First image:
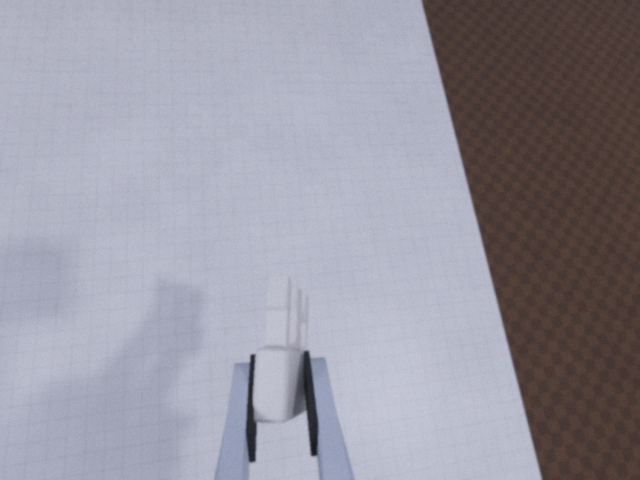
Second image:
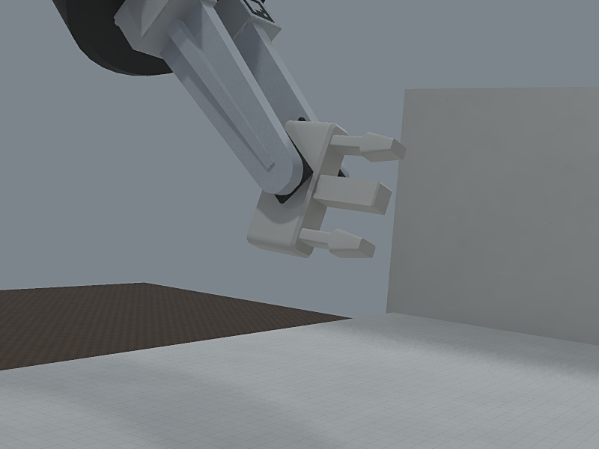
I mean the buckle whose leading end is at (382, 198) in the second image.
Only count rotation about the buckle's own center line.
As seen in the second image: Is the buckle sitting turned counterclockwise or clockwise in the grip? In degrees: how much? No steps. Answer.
15 degrees clockwise

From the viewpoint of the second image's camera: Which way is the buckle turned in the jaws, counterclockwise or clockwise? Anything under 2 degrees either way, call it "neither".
Clockwise

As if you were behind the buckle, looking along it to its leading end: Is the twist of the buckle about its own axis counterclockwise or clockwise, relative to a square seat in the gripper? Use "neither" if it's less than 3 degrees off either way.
Counterclockwise
